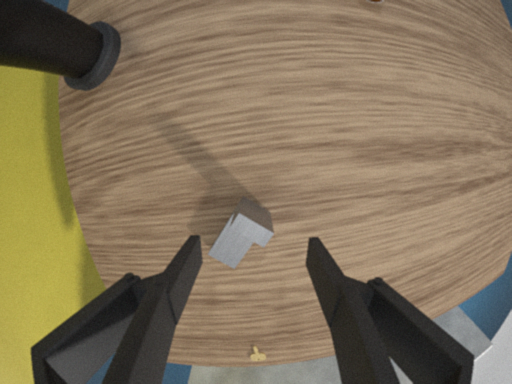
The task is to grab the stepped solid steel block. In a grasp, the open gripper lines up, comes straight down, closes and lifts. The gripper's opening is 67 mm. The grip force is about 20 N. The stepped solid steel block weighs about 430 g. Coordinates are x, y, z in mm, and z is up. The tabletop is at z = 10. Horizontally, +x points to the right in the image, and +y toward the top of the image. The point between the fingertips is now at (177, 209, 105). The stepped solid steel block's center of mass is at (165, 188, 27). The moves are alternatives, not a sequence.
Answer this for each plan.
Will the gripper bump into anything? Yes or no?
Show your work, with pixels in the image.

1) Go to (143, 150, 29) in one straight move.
Path of the gripper's tip: (254, 251) to (223, 263)
Height above the table: 95 mm to 19 mm
Nothing is in the way.
Answer: No

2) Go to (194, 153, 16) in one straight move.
Path of the gripper's tip: (254, 251) to (270, 255)
Height above the table: 95 mm to 6 mm
After 96 mm, a finger hits the stepped solid steel block at (237, 262).
Answer: Yes

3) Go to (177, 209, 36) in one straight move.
Path of the gripper's tip: (254, 251) to (254, 214)
Height above the table: 95 mm to 26 mm
Nothing is in the way.
Answer: No

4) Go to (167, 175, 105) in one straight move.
Path of the gripper's tip: (254, 251) to (239, 293)
Height above the table: 95 mm to 95 mm
Nothing is in the way.
Answer: No
